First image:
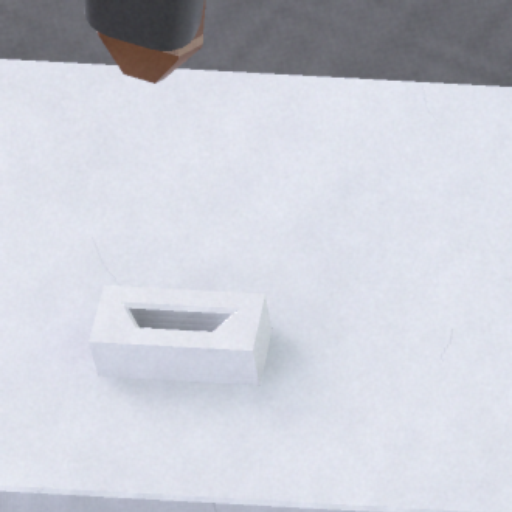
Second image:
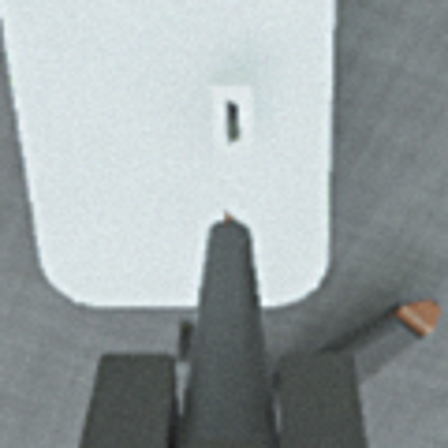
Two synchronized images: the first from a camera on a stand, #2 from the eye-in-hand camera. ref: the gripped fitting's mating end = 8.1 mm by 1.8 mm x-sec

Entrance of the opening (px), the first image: (177, 317)
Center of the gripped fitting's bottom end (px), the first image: (140, 75)
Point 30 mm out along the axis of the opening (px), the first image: (110, 32)
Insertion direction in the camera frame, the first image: [-0.03, 0.59, 0.80]
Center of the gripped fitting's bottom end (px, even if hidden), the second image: (228, 223)
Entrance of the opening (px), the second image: (232, 122)
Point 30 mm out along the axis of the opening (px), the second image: (227, 250)
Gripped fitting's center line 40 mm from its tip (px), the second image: (226, 388)
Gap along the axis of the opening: 26.2 mm
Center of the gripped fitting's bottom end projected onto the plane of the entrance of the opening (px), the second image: (233, 114)
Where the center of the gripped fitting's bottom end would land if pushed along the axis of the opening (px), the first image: (195, 320)
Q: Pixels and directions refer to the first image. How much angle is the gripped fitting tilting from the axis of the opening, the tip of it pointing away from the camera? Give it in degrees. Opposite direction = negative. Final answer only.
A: 6
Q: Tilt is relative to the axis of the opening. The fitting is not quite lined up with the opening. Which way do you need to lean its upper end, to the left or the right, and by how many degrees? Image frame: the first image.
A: To the left, 11°
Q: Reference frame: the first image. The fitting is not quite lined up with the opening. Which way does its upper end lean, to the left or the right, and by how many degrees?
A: To the right, 11°
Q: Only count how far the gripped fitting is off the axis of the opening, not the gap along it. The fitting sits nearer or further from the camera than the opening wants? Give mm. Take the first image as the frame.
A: Nearer, 0.7 mm.
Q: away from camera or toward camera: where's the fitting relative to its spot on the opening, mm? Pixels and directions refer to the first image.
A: toward camera, 0.7 mm
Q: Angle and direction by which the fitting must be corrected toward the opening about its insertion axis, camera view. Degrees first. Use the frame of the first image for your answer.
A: 7° counterclockwise
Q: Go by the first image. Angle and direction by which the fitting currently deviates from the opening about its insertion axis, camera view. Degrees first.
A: 7° clockwise
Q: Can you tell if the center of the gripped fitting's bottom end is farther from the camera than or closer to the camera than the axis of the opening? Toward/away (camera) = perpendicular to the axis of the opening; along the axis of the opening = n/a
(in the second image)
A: Closer
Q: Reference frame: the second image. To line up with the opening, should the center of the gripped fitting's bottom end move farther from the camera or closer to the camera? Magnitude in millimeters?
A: Farther, 1.5 mm
